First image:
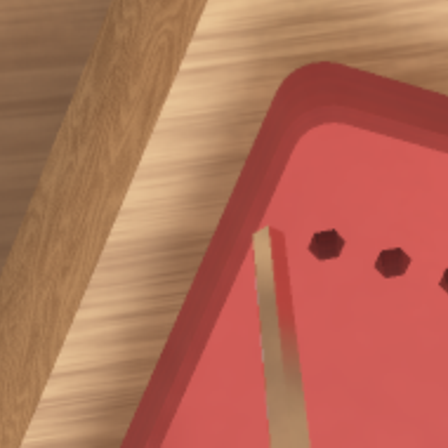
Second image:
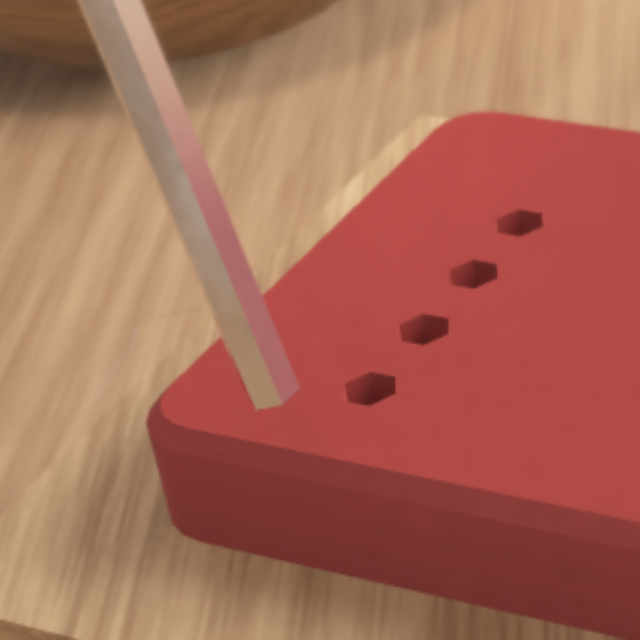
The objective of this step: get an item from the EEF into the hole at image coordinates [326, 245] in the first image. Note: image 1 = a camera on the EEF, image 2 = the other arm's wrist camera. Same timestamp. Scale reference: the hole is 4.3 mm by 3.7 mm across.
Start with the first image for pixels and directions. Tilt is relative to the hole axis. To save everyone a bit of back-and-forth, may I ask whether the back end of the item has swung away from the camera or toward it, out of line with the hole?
Toward
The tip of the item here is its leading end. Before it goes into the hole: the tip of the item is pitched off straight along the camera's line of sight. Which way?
Away from the lens
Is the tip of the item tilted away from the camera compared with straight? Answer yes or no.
yes
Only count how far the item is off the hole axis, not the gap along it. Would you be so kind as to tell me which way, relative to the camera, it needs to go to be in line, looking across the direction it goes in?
Away from the camera
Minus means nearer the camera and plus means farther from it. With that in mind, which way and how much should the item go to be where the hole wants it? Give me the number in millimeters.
+5.5 mm
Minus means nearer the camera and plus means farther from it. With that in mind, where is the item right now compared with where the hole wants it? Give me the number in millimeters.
-5.5 mm
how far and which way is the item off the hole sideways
6.0 mm left
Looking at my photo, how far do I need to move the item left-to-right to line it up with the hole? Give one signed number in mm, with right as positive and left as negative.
+6.0 mm
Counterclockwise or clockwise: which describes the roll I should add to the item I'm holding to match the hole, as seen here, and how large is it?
Clockwise, 22.4°.
